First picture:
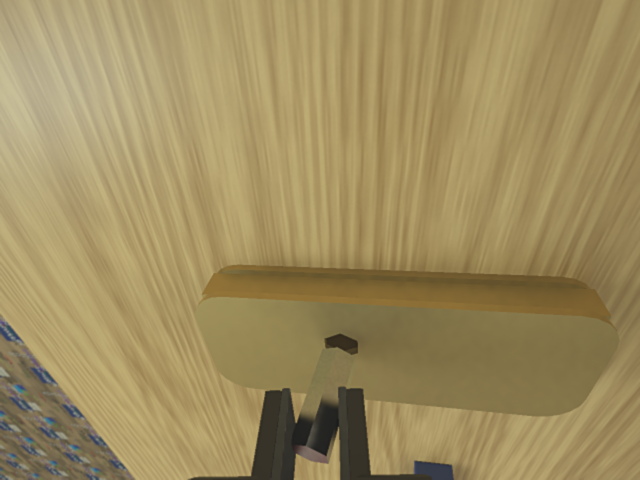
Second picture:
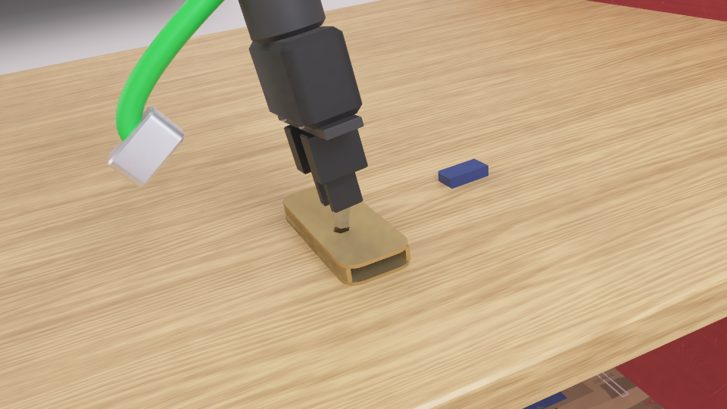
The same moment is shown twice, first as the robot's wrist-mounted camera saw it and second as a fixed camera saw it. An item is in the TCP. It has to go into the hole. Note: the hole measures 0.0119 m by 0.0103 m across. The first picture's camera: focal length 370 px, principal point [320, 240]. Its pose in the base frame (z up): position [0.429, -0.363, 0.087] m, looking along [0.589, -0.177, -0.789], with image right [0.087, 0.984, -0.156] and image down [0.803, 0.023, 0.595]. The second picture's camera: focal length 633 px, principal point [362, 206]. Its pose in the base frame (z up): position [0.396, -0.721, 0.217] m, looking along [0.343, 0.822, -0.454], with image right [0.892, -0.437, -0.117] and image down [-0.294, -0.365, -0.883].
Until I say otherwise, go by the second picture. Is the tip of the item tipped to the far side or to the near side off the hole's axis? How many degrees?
7° to the far side
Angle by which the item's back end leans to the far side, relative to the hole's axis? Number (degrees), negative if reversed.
-7
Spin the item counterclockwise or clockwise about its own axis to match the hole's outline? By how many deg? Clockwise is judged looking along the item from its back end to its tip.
1° counterclockwise
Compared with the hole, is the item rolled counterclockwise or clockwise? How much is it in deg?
1° clockwise
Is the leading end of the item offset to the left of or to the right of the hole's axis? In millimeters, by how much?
0.7 mm right
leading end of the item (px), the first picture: [339, 357]
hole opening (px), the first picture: [341, 345]
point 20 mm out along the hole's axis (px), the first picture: [333, 407]
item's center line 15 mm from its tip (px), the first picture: [324, 405]
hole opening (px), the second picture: [341, 229]
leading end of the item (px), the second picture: [341, 223]
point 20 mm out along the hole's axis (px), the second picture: [337, 202]
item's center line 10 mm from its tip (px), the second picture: [342, 211]
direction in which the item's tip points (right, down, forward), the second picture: [-0.07, 0.84, 0.55]
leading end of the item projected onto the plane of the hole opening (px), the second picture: [342, 228]
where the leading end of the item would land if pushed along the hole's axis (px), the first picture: [340, 347]
